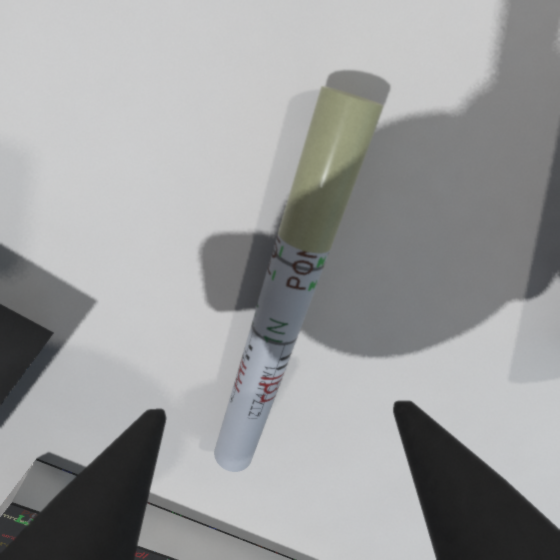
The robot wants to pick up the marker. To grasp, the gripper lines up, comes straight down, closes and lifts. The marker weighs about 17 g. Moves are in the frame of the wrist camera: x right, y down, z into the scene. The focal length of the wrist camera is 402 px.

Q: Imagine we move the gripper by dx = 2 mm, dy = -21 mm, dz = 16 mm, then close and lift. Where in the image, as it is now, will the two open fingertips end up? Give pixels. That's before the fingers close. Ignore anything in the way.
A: (188, 330) and (386, 324)

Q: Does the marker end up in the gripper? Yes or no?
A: No
